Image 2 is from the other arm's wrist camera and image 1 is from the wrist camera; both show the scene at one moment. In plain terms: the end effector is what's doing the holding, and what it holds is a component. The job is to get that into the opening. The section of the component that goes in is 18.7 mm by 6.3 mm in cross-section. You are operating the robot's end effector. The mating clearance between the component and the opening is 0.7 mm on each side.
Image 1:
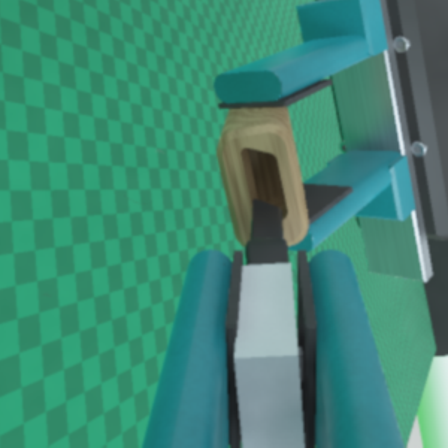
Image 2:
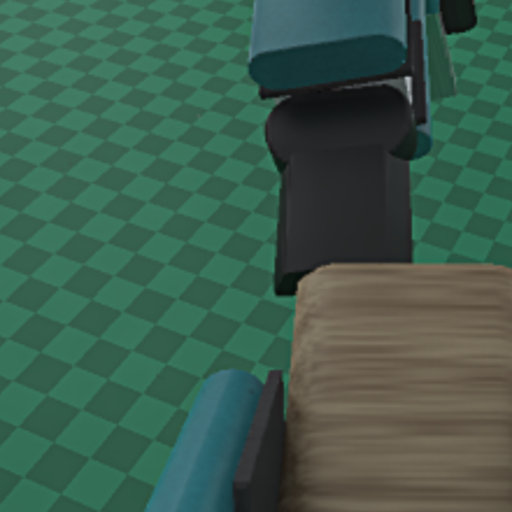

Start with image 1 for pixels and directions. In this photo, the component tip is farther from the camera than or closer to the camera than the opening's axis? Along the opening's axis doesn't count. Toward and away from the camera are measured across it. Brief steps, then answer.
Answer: Image 1: tip at x=269, y=236, opening at x=265, y=188
Image 2: tip at x=339, y=279, opening at x=418, y=290
Let g be the gap along the axis, d the offset away from image 1's camera, and s the offset to the right in image 1
s ≈ 0.9 mm
In image 1 it looks 10.3 mm out along the axis: 0.34 g + 0.94 d - 0.01 s = 10.3
In image 2 it looks 1.4 mm out along the axis: 0.86 g - 0.1 d + 0.49 s = 1.4
Solving: g = 2.3 mm, d = 10.1 mm
Final answer: farther
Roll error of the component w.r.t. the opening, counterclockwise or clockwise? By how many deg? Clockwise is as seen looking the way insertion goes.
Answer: 7 deg clockwise
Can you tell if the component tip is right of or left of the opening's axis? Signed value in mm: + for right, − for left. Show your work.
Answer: Tip at x=269, y=236, opening at x=265, y=188
Gap along the axis ≈ 2.3 mm
Pushed straight in, it lands at x=269, y=232
Its miss has a component of 4.3 px right
Scale that way ≈ 4.52 px/mm
Offset = 4.3 / 4.52 = 1.0 mm
Final answer: 1.0
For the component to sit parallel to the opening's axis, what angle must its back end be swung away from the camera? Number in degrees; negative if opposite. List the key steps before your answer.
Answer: If it were straight, the component would be seen about 24° from end-on
It's seen about 26° from end-on
Its back end leans 26 - 24 = 2° farther from the camera, so its tip points closer to the camera
Final answer: -2
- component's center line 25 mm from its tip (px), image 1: x=270, y=299
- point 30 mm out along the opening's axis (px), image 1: x=264, y=248
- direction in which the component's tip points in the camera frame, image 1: [0.04, -0.21, 0.98]
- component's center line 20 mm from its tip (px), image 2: x=341, y=157
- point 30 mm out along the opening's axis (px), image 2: x=418, y=110
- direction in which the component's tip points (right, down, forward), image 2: [0.03, 0.79, -0.62]
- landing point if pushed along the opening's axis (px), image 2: x=338, y=295
